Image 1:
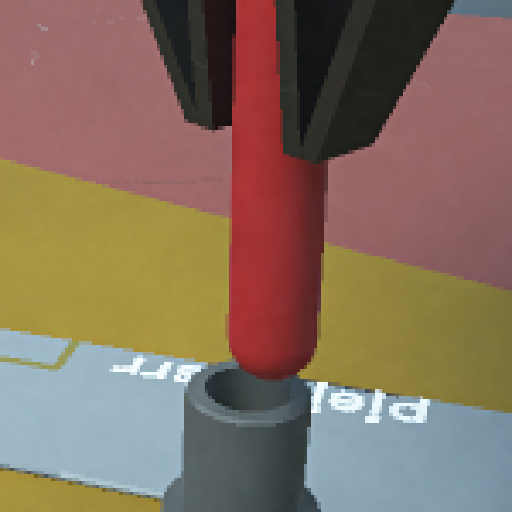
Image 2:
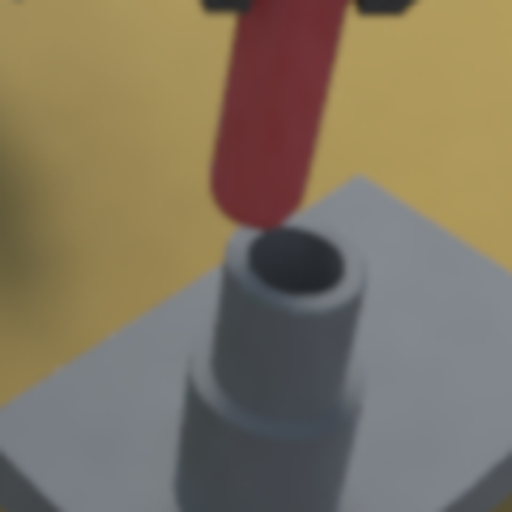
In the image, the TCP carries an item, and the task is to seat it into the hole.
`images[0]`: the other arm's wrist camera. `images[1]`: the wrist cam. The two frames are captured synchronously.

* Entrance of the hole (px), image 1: [248, 388]
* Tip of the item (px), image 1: [271, 374]
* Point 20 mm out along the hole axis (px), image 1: [261, 206]
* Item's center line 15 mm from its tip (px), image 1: [276, 231]
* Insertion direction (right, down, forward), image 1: [0.00, 0.89, 0.45]
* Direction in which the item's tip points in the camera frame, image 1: [0.03, 0.90, 0.43]
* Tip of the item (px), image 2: [250, 216]
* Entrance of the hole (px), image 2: [296, 260]
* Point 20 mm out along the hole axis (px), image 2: [326, 89]
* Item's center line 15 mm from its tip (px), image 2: [276, 86]
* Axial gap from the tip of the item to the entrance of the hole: 4 mm
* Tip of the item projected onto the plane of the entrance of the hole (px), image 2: [245, 249]
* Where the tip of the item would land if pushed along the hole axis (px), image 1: [268, 411]
